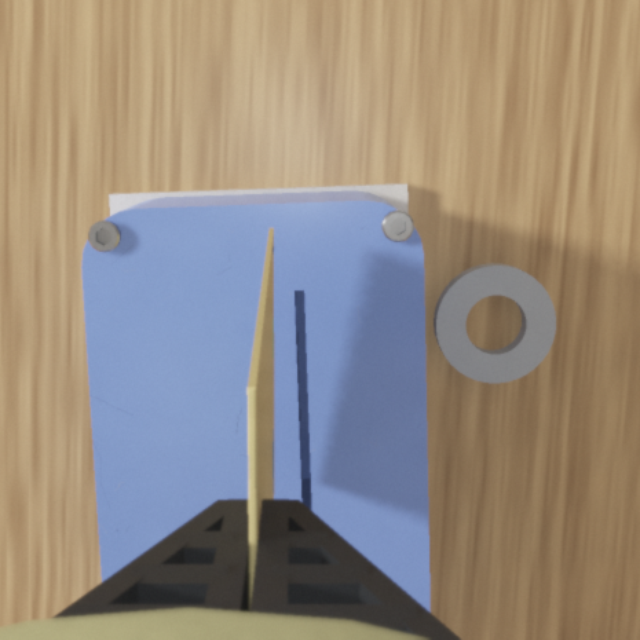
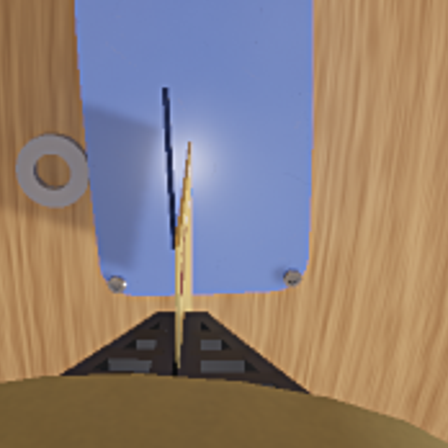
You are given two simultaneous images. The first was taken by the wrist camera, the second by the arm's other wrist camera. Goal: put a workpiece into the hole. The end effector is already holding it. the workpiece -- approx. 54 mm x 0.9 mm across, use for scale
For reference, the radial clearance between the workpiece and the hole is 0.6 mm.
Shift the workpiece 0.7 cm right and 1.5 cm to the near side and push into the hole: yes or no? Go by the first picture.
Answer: No. That move goes the wrong way. Tilt the workpiece's back end 5° to the near side, pivoting on its tip. Twist it 2° counterclockwise, as seen from its back end. Shift the workpiece 0.7 cm right and 1.5 cm to the far side. Then slide it straight in.
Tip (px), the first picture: x=272, y=356
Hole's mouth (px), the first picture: x=303, y=416
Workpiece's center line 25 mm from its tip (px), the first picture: x=268, y=404
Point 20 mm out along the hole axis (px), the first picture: x=304, y=449
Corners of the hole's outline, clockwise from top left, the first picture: x=294, y=291, x=304, y=291, x=312, y=537, x=303, y=537
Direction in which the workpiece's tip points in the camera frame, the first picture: [0.00, -0.21, 0.98]
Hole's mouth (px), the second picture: x=169, y=172
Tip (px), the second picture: x=190, y=224
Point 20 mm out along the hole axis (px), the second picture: x=166, y=195
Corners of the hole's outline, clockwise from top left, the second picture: x=161, y=88, x=168, y=88, x=177, y=248, x=171, y=248
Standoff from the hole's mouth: 0.7 cm
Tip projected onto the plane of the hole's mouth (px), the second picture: x=190, y=215
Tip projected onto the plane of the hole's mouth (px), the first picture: x=273, y=348

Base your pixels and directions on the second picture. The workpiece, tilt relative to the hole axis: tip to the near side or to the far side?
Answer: Far side

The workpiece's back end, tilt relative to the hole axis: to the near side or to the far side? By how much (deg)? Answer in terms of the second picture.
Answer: 5° to the near side

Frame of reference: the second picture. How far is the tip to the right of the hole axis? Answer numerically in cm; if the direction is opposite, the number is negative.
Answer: 0.8

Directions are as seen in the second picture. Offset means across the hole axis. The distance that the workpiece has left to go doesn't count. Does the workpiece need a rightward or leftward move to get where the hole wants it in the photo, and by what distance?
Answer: Leftward, 8 mm

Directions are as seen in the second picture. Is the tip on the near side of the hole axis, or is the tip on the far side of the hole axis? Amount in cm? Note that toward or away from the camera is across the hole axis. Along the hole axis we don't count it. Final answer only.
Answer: 1.4 cm to the far side

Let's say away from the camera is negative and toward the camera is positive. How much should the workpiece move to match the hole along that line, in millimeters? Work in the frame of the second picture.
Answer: +14 mm
